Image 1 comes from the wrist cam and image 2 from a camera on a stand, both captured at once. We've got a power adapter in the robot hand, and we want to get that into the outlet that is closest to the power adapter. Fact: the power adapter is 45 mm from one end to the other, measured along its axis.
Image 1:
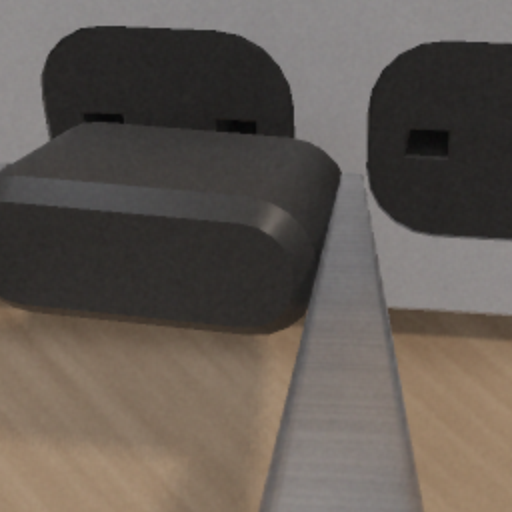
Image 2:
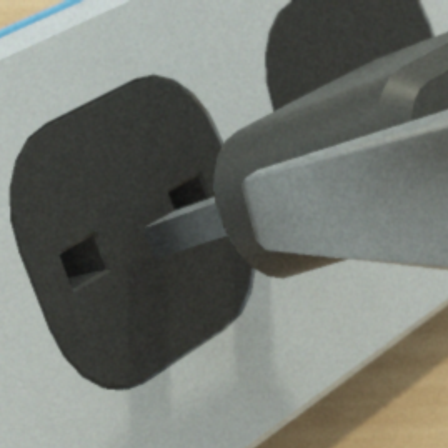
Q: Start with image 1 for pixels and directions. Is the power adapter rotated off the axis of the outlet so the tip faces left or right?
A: right
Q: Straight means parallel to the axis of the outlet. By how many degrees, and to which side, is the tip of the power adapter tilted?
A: 2° to the right
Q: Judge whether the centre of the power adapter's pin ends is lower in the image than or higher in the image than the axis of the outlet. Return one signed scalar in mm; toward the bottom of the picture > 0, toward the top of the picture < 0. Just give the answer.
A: +2
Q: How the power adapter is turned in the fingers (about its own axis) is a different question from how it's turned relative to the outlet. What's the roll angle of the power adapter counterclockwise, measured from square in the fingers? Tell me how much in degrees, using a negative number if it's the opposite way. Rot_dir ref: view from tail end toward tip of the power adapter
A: -2
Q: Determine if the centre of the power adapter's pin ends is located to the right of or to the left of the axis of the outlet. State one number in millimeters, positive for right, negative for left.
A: +11
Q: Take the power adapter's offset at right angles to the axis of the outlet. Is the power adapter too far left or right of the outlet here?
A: right
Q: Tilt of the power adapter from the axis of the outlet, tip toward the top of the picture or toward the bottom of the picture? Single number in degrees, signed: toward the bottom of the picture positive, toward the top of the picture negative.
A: +4
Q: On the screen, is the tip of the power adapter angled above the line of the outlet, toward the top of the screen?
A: No
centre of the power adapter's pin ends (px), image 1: (234, 150)
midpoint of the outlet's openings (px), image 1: (169, 130)
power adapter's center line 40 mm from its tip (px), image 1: (142, 249)
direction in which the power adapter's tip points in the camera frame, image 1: [0.13, -0.42, 0.90]
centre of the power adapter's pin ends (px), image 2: (217, 206)
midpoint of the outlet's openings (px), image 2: (139, 229)
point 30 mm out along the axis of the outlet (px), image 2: (340, 178)
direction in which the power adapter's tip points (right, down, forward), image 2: [-0.59, 0.14, 0.79]
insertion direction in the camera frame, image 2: [-0.65, 0.09, 0.75]
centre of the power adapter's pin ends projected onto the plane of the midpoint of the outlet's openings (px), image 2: (198, 210)
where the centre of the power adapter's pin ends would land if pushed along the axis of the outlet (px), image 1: (238, 143)
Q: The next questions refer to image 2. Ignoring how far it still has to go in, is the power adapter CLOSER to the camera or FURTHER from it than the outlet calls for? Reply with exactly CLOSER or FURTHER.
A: FURTHER
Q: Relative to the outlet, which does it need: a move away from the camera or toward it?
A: toward
